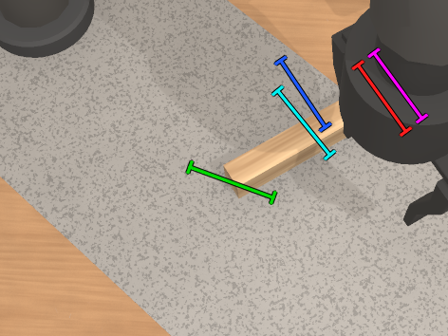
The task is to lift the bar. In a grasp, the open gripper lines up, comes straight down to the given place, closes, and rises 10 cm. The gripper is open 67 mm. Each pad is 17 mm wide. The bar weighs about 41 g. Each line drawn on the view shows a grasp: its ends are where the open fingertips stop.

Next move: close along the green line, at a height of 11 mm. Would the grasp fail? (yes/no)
yes
